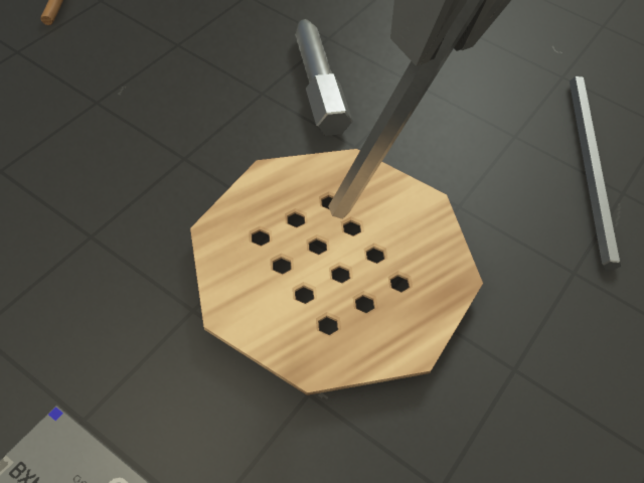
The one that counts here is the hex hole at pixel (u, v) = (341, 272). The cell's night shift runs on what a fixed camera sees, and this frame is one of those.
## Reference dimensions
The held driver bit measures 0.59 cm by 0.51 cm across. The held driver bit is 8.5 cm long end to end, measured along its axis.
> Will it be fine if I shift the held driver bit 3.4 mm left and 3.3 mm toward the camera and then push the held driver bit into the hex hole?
Not yet. That move goes the wrong way. Tilt the held driver bit's upper end 12 degrees left and 6 degrees away from the camera, pivoting on its tip. Twist it 16 degrees clockwise, as seen from its upper end. Shift the held driver bit 3.4 mm right and 3.3 mm toward the camera. Then push it straight in.
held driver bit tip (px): [338, 210]
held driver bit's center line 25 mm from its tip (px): [369, 158]
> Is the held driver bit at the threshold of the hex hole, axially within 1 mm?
no
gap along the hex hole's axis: 24.3 mm
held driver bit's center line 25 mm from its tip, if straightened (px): [348, 144]
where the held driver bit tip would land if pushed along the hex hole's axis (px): [330, 261]
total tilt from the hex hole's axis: 14 degrees
